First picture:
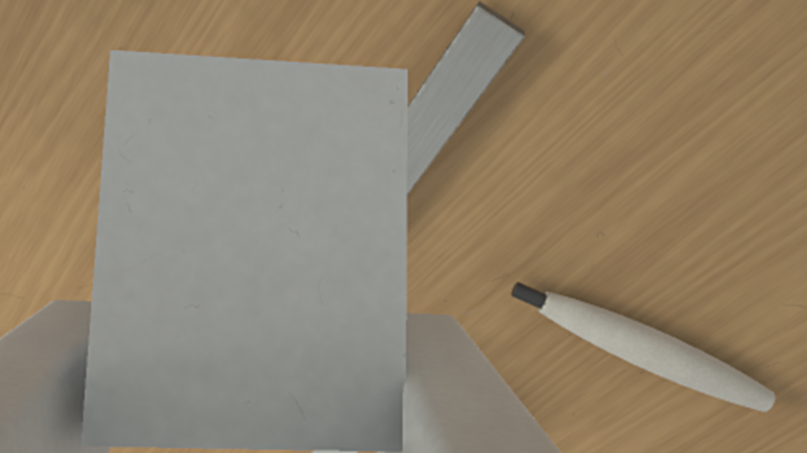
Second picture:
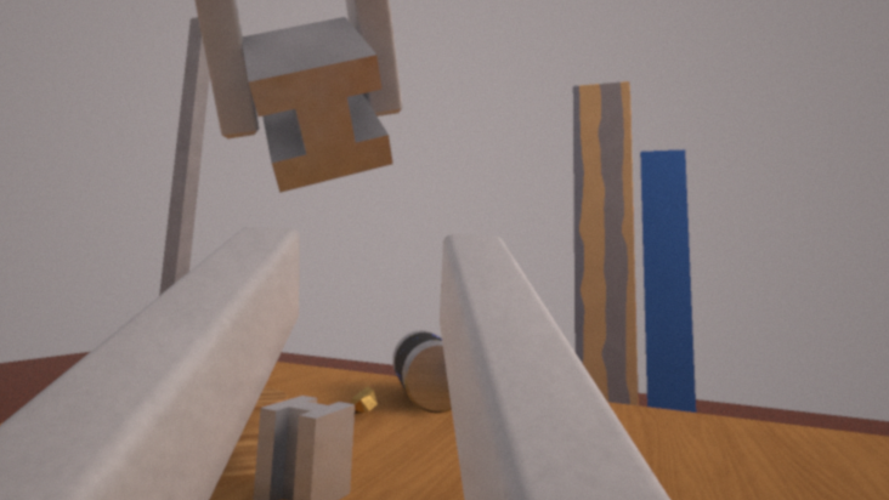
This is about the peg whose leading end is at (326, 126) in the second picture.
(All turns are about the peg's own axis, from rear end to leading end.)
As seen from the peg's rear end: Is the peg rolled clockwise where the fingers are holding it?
yes
